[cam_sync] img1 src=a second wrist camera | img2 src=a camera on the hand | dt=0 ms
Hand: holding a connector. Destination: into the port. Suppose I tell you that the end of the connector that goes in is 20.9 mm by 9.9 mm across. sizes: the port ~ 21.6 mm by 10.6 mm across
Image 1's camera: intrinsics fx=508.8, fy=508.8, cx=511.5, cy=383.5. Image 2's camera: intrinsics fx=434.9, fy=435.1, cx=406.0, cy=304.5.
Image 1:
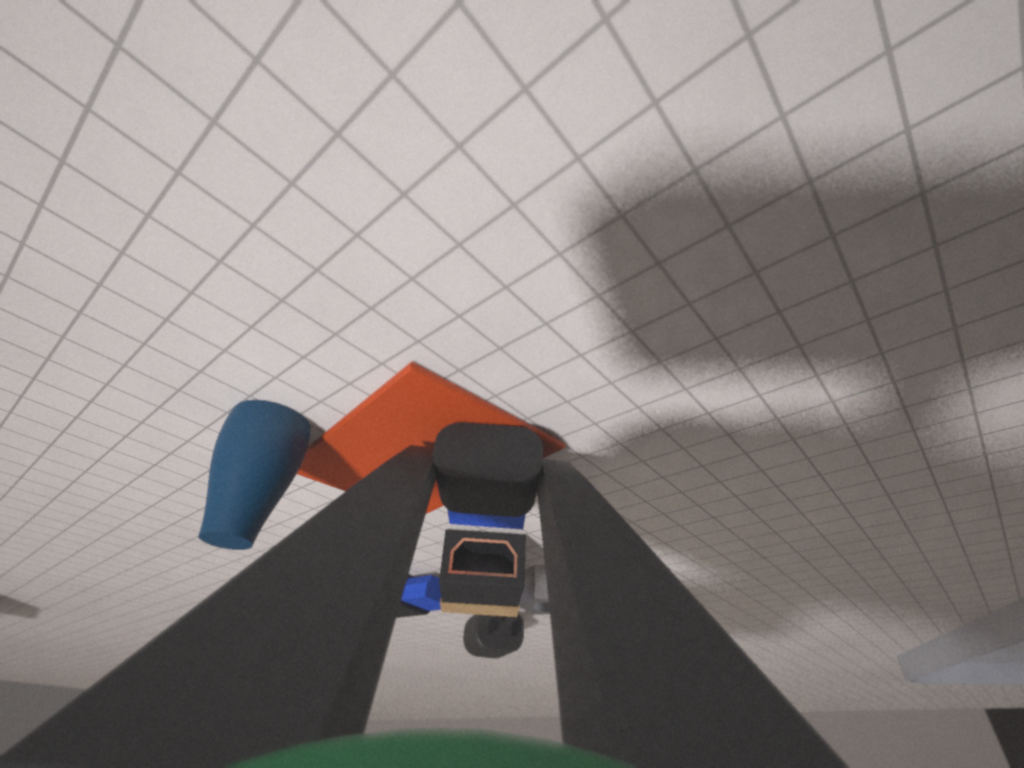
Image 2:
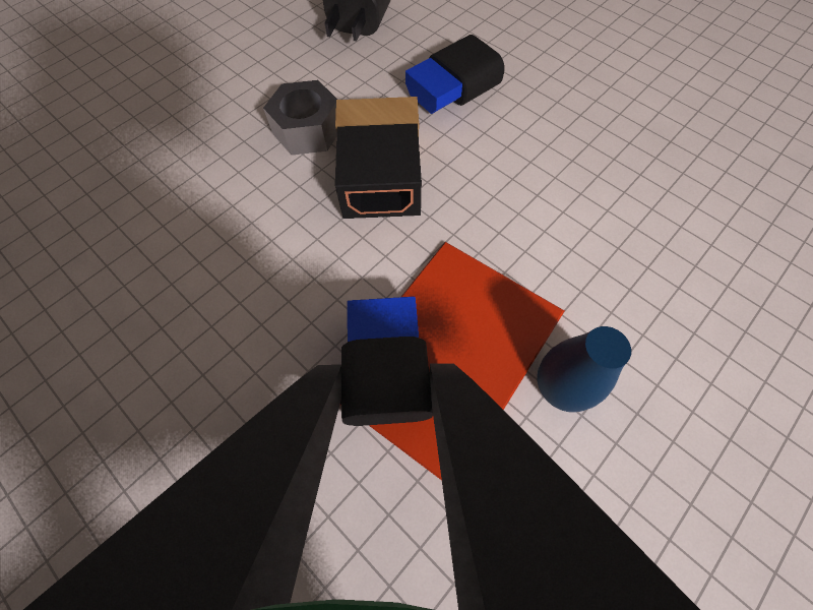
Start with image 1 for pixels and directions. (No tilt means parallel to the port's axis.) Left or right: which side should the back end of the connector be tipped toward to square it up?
Right
